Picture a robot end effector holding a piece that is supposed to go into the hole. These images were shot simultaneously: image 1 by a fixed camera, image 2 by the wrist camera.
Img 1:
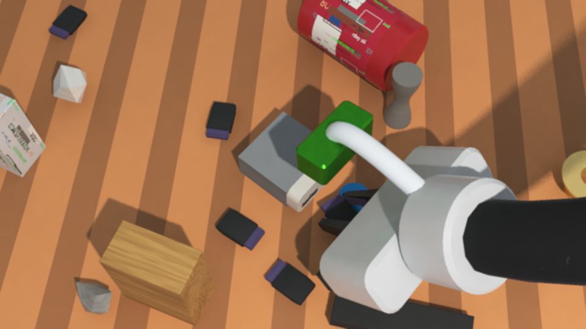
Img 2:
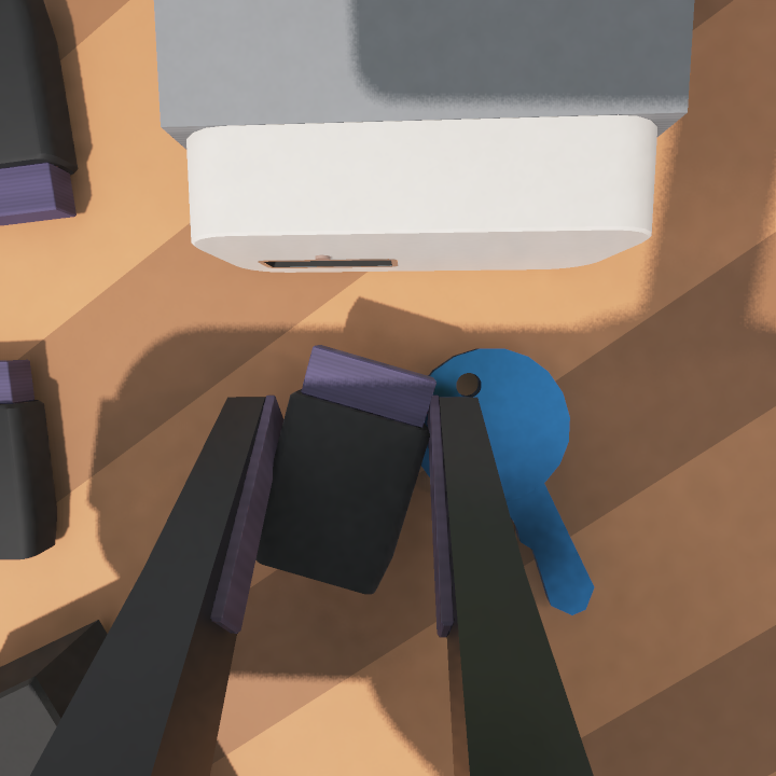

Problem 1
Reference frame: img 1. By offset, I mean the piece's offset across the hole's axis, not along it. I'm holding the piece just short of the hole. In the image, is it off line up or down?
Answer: up

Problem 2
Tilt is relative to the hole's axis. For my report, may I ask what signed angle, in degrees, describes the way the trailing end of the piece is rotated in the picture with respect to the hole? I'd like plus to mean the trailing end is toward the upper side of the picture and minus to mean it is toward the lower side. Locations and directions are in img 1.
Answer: -16°

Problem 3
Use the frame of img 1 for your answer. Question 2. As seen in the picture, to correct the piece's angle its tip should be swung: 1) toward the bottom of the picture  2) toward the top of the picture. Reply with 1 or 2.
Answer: 1

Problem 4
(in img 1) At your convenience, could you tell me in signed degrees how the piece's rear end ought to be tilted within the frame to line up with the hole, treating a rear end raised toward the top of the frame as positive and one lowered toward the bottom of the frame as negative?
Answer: +16°

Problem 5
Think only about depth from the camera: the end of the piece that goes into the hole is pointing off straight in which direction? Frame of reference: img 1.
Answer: Away from the camera
